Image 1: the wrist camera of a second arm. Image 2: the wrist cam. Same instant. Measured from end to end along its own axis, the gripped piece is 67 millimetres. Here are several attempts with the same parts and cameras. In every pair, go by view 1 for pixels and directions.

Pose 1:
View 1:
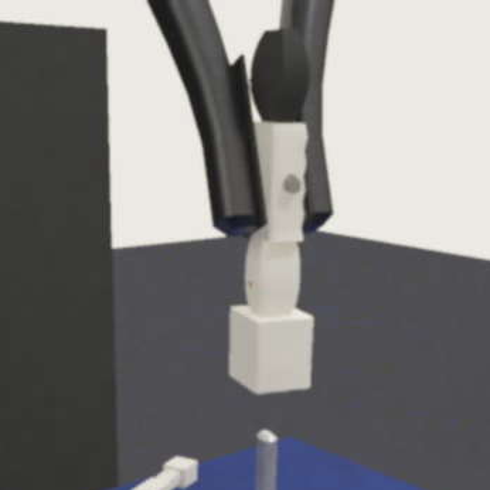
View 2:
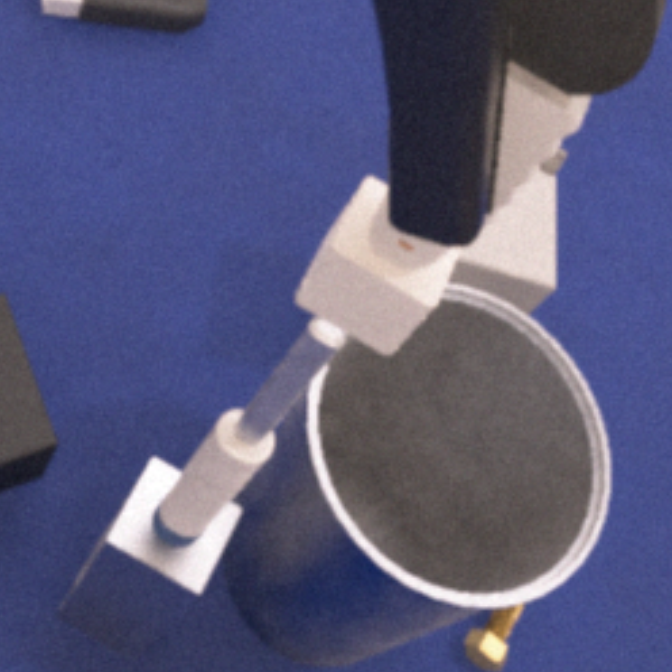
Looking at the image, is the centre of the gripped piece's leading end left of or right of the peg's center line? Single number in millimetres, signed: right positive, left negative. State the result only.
0.0

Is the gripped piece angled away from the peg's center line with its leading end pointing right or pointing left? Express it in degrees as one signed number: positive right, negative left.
0

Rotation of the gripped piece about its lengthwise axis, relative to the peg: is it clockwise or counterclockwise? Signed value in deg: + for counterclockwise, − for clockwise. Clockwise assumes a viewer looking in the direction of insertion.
0
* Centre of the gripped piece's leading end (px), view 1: [268, 381]
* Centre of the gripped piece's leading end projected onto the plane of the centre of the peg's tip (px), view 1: [267, 433]

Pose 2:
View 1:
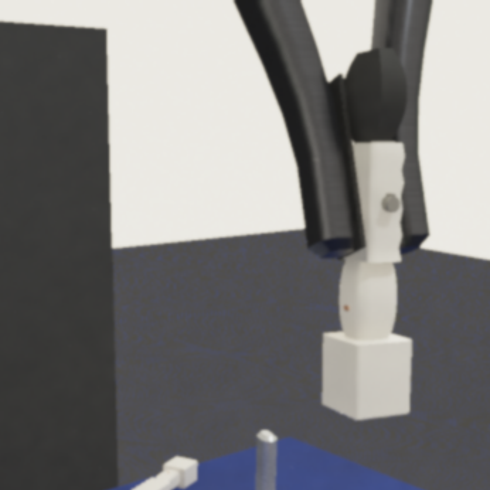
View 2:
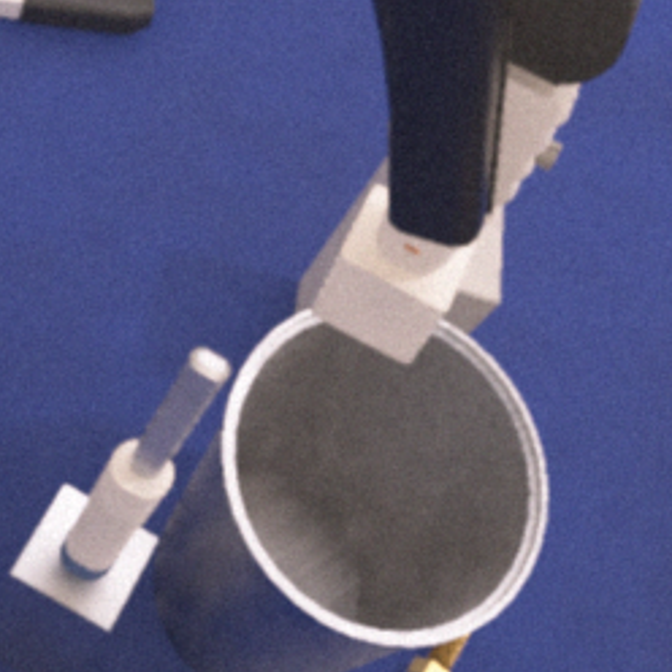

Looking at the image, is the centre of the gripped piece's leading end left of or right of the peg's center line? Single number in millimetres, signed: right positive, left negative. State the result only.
19.7

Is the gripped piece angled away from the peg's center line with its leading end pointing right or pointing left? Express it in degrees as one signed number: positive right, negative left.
2

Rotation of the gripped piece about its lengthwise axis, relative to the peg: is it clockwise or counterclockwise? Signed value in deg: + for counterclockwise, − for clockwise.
0
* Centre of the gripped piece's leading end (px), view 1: [364, 409]
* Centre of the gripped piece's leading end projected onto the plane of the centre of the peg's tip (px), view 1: [362, 447]

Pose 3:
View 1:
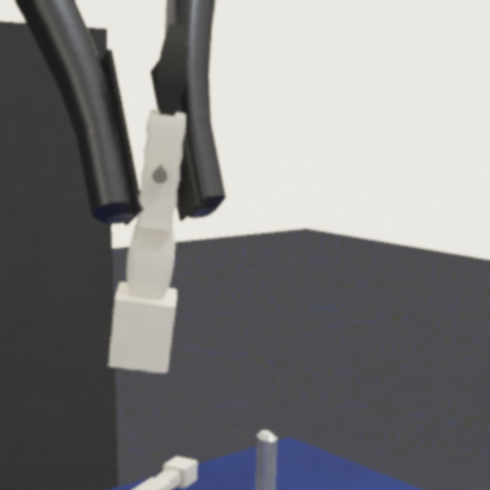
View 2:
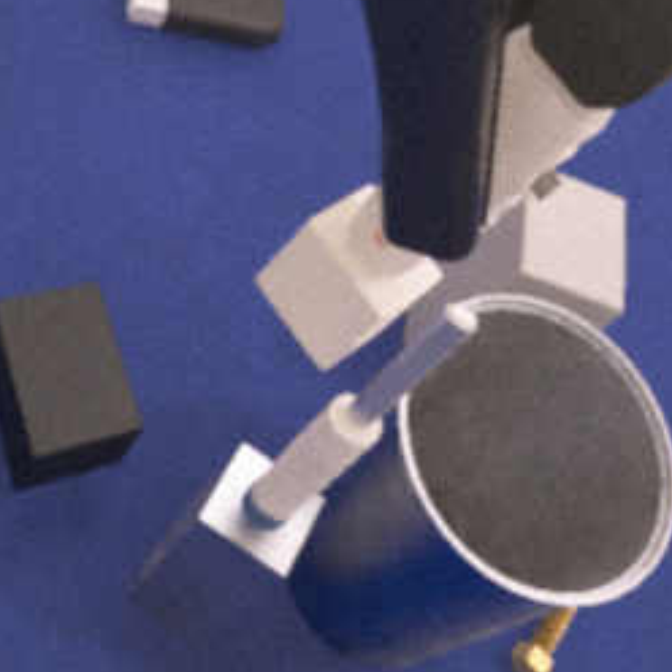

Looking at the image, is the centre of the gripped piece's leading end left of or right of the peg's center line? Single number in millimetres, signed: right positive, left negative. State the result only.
-27.3

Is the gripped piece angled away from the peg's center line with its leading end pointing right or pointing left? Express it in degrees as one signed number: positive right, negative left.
-7

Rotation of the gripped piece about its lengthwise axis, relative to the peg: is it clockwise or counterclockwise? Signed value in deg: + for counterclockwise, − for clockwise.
-20
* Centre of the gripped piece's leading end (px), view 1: [139, 359]
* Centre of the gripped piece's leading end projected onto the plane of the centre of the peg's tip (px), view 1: [140, 415]

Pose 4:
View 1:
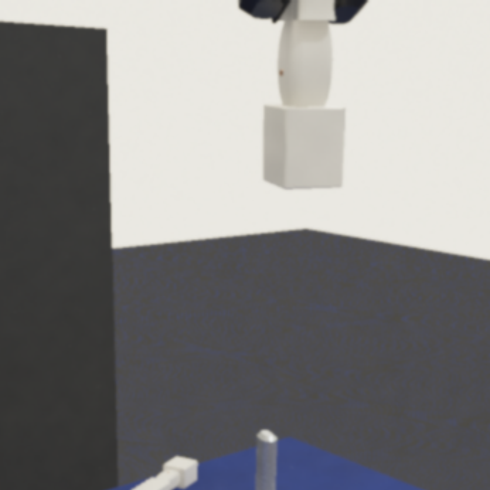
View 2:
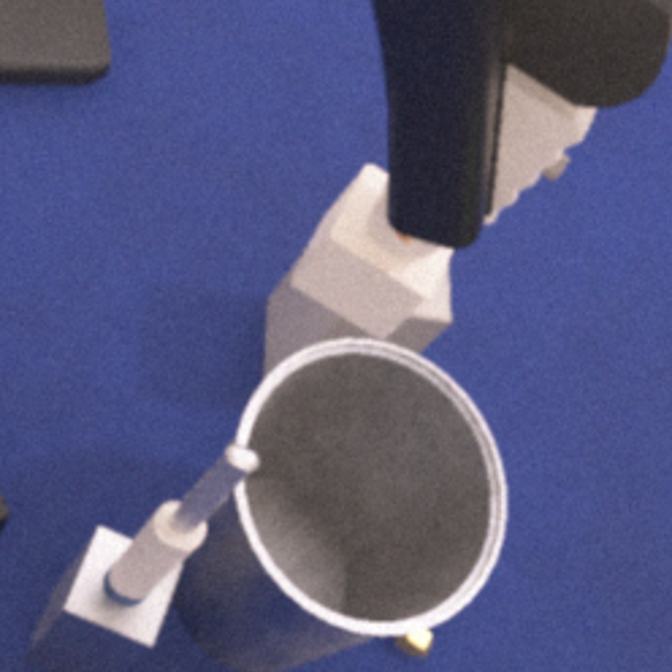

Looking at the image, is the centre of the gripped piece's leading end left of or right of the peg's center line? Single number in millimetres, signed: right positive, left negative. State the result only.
5.2

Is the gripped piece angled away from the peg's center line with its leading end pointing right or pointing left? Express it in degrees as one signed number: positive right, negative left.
1

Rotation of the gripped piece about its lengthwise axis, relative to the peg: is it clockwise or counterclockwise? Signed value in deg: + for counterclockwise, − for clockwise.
-7
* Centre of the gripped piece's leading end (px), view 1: [301, 184]
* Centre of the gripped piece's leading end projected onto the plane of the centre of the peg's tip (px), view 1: [291, 425]

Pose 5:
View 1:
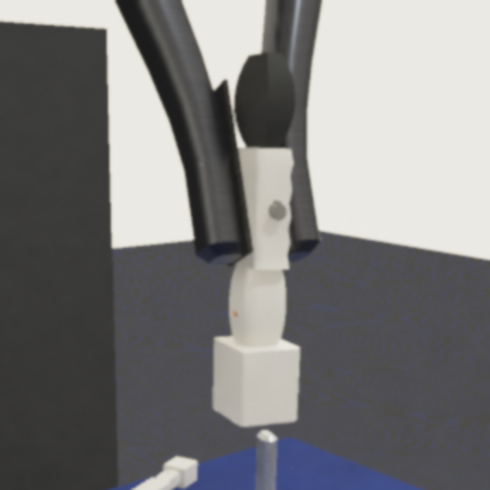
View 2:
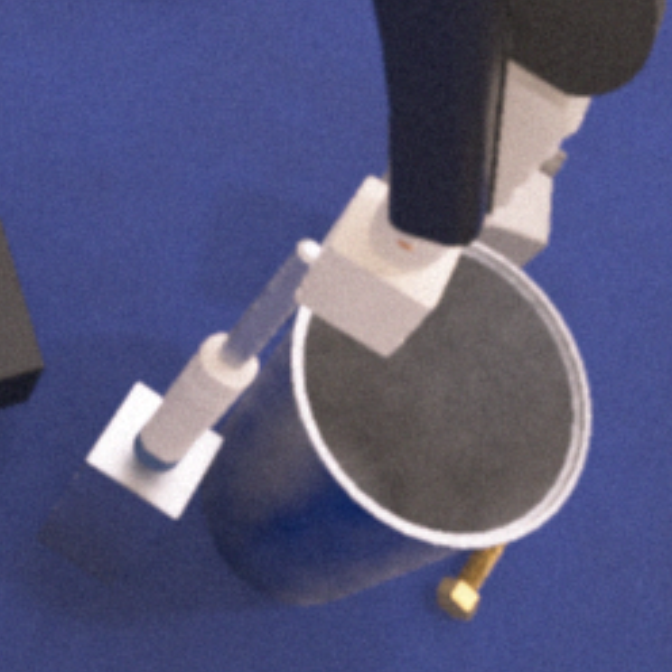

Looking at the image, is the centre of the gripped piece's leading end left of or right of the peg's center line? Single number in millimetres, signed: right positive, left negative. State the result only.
-2.8

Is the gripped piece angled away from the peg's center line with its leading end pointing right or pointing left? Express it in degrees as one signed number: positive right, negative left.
0

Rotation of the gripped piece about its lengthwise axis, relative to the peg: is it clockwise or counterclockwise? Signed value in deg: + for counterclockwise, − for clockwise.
1
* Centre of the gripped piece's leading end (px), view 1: [254, 415]
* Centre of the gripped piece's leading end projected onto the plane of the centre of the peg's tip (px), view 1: [253, 447]

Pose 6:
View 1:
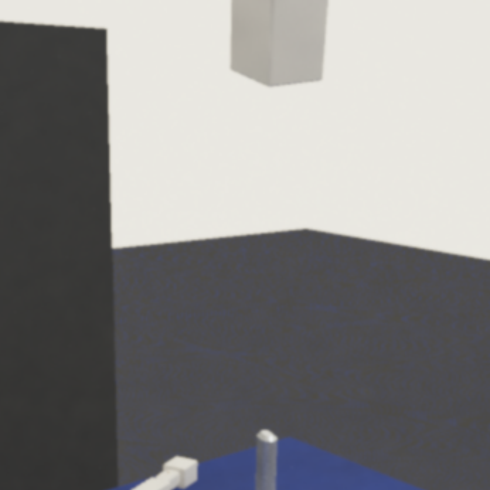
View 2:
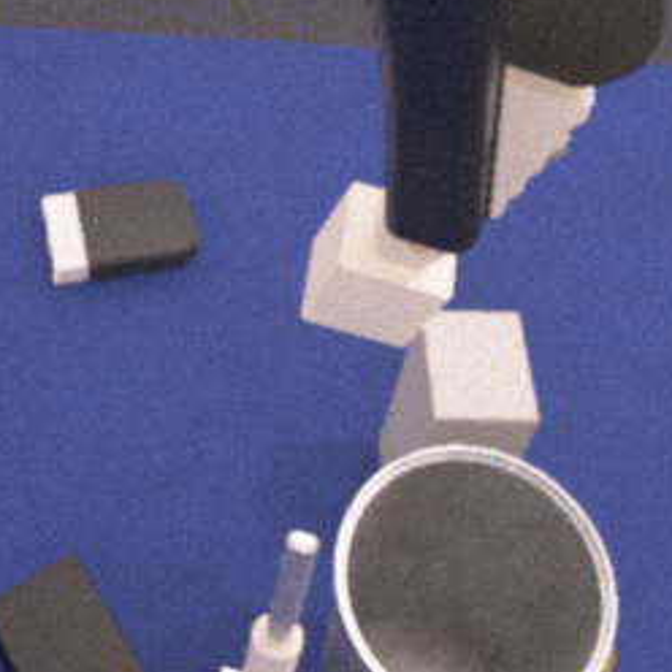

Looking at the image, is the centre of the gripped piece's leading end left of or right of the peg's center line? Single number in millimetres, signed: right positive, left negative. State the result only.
-0.6

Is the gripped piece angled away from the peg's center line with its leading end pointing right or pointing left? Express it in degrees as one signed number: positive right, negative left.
-1

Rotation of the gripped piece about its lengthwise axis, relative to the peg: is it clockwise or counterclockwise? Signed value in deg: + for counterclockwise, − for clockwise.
8
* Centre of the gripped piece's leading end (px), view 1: [275, 75]
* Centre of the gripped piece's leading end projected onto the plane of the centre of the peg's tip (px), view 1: [264, 431]
